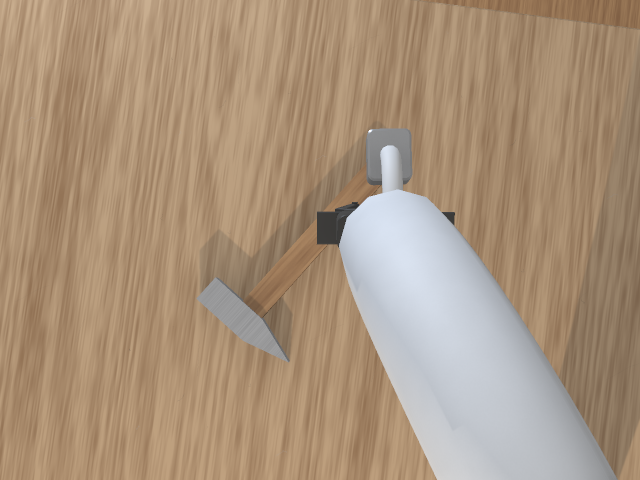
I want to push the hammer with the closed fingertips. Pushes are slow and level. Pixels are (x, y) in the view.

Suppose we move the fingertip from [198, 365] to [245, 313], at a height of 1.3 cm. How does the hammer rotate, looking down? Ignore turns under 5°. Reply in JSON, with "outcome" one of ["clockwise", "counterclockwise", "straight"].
{"outcome": "straight"}
